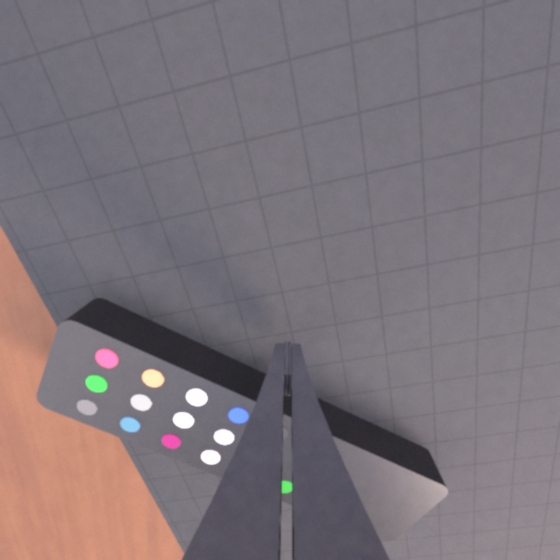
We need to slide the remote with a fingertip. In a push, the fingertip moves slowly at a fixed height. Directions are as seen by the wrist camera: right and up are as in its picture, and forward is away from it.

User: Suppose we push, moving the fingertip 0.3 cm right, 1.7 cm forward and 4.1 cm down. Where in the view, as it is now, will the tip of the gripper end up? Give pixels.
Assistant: [294, 443]

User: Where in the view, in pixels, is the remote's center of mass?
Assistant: [255, 430]

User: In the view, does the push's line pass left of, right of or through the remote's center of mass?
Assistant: Right of it

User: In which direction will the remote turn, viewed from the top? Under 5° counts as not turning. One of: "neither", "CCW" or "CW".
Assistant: CW
